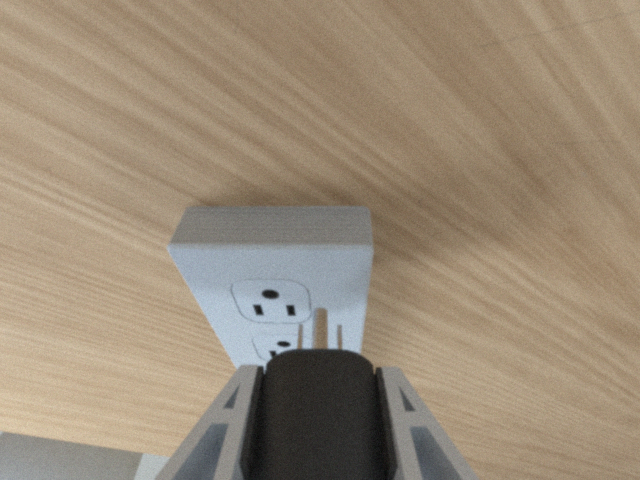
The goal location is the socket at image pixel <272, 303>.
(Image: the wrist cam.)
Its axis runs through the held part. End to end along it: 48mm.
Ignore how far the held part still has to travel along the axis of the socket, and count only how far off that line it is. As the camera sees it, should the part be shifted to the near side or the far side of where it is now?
the far side
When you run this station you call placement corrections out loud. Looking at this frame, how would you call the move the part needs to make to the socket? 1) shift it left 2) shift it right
1
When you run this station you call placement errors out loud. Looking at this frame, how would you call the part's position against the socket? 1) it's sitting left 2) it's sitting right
2
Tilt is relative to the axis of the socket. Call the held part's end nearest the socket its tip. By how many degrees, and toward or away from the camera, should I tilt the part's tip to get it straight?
2 degrees, toward the camera.
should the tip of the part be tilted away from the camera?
no
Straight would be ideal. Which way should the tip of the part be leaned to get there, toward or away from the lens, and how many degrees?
Toward the lens, 2°
